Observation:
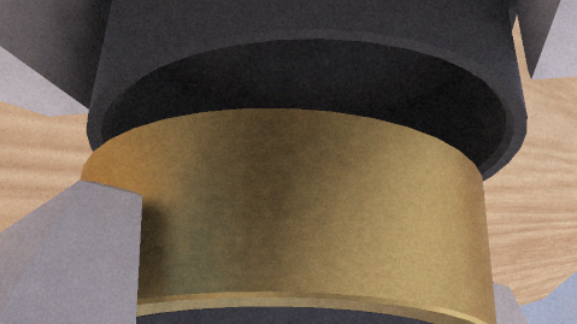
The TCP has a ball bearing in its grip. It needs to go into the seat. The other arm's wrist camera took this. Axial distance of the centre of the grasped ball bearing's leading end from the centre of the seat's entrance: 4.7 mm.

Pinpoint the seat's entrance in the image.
(313, 148)

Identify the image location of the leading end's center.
(288, 197)

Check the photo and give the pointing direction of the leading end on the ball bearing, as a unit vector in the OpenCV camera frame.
[-0.02, -0.81, 0.58]

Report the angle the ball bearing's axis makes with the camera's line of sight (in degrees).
70°

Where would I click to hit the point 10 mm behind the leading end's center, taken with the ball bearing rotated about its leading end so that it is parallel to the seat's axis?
(285, 299)

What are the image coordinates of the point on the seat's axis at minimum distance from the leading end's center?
(313, 191)

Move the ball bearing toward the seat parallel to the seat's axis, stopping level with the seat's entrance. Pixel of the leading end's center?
(289, 154)

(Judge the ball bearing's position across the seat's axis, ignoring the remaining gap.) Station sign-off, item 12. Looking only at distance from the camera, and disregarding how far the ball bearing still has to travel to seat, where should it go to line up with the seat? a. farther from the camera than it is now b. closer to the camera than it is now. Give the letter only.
b

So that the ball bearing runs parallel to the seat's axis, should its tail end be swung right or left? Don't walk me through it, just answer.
Right

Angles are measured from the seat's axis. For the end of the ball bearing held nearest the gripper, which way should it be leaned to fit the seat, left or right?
right

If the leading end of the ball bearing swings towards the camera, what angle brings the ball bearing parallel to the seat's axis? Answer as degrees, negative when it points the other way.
-1

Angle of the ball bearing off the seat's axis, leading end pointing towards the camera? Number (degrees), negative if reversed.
1
